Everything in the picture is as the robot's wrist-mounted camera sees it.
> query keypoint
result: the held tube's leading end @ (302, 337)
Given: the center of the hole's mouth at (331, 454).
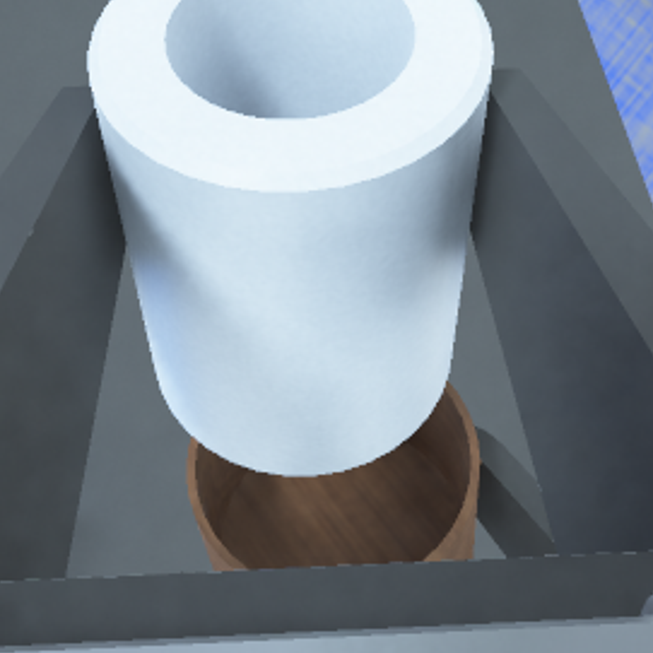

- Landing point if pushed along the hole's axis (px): (317, 436)

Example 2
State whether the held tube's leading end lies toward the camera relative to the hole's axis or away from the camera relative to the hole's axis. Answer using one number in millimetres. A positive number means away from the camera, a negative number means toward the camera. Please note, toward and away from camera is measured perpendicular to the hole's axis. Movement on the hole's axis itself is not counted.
+3

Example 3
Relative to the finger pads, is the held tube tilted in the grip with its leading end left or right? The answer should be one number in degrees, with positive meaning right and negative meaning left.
0
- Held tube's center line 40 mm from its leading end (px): (293, 108)
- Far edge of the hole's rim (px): (315, 340)

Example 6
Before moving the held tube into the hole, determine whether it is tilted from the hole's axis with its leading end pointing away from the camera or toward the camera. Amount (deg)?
Away, 1 degree
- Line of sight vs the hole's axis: 28 degrees
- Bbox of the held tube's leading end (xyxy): [154, 223, 451, 475]
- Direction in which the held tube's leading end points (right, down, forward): [0.02, 0.69, 0.73]
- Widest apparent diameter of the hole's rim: 276 px
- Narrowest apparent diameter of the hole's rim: 252 px

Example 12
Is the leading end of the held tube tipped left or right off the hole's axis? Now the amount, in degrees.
Left, 3 degrees

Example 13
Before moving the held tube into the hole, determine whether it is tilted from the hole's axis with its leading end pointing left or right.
Left
